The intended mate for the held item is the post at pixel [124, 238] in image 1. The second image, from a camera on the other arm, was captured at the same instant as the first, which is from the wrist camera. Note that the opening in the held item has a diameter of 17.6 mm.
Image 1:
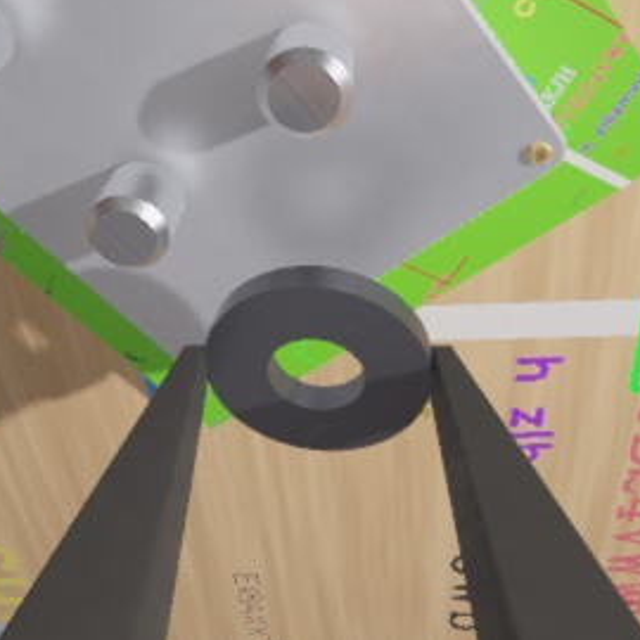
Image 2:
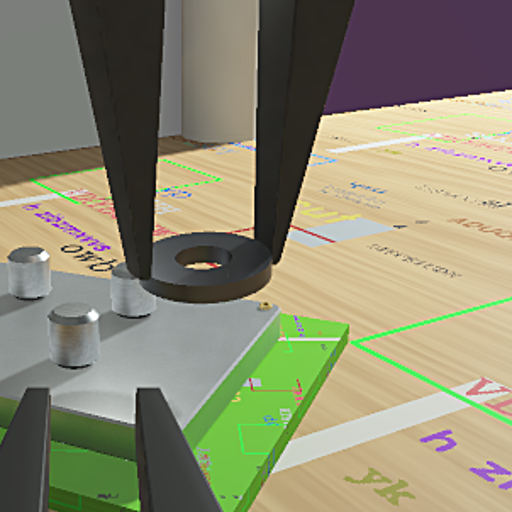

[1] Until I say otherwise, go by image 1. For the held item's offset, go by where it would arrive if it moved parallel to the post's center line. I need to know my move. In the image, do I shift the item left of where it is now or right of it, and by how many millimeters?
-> Left of it, 40.7 mm
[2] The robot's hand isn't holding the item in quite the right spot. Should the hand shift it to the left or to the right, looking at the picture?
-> It should shift it to the left.
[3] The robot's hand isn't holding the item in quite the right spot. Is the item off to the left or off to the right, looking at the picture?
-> It's off to the right.
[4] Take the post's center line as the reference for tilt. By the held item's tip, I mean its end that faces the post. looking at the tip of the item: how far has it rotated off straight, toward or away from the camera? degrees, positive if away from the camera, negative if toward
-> -4°
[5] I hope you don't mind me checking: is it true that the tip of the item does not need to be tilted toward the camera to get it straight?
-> Yes
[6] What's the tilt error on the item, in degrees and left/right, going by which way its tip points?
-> 3° right
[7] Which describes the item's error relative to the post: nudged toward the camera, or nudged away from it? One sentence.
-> It's nudged away from the camera.
